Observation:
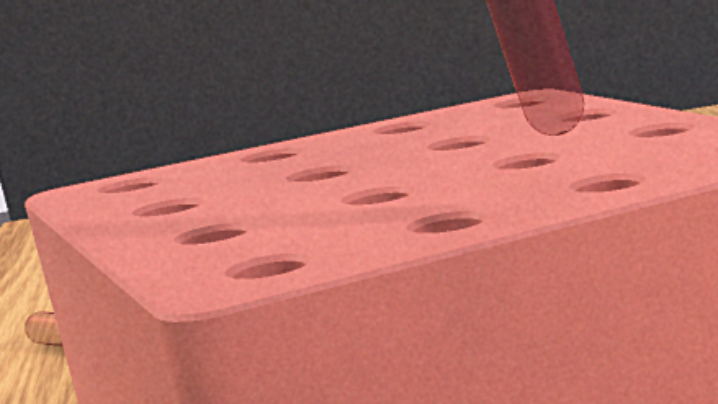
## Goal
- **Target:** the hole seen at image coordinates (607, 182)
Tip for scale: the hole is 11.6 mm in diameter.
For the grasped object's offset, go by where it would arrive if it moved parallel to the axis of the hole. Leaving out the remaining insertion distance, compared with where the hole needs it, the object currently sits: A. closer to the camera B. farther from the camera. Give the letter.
A
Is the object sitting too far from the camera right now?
No
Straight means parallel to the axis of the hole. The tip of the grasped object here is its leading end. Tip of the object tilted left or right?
Right
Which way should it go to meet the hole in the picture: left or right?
Right
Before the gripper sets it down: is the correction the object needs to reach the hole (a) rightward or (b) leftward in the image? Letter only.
a
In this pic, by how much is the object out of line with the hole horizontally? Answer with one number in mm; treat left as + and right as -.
+7 mm
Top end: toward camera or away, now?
toward
